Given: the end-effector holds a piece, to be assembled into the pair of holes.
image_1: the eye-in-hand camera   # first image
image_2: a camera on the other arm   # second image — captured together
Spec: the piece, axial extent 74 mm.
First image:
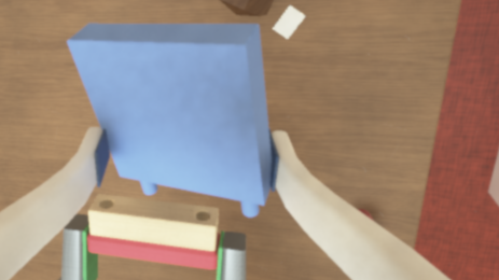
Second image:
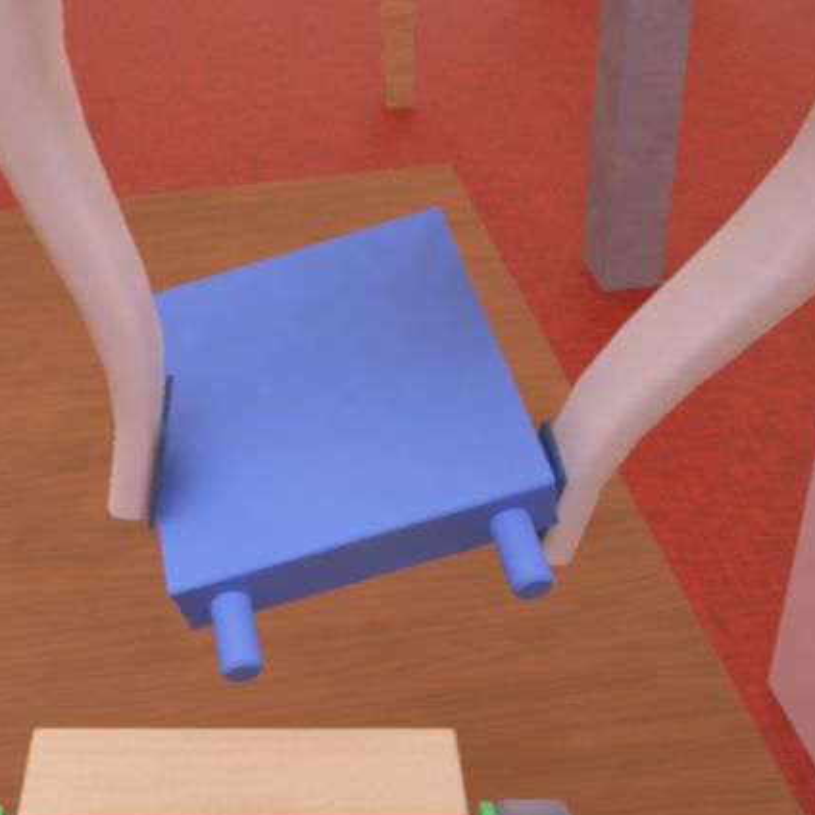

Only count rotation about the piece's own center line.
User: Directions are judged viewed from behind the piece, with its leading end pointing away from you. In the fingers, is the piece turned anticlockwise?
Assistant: No

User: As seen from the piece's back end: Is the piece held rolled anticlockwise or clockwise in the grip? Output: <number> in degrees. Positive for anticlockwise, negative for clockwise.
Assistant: -23

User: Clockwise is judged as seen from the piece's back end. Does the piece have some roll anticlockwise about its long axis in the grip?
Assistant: No
